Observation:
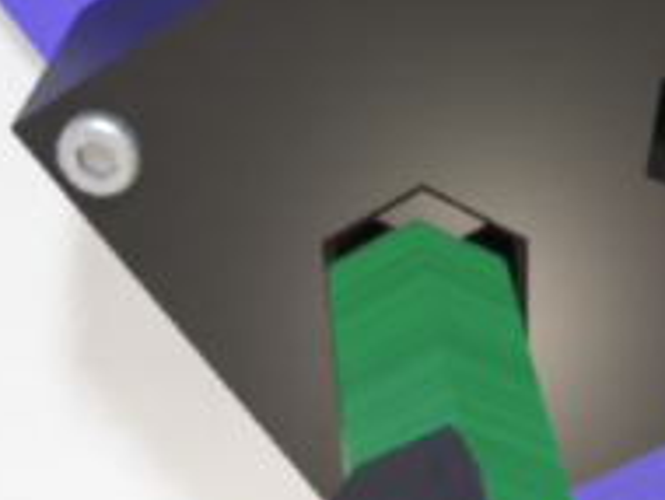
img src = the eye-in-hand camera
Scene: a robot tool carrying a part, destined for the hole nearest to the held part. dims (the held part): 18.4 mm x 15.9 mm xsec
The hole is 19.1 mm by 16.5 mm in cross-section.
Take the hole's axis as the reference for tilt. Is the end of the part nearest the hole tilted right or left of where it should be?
left

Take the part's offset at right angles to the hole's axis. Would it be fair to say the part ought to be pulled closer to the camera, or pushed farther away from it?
pulled

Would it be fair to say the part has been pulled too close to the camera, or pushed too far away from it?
pushed

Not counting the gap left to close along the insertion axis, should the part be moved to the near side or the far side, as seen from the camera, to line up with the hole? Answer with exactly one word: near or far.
near

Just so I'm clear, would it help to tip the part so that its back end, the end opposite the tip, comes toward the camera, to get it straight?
Yes

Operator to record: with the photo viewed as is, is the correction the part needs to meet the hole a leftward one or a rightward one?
Rightward

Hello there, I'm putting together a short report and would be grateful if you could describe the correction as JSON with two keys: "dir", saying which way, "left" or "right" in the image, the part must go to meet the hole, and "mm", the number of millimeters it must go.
{"dir": "right", "mm": 1}

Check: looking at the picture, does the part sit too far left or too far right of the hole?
Too far left

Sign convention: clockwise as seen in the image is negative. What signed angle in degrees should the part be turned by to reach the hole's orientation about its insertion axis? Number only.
2

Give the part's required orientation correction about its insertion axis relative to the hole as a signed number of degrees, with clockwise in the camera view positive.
-2°

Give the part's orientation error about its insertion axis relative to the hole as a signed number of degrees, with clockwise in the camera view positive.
2°
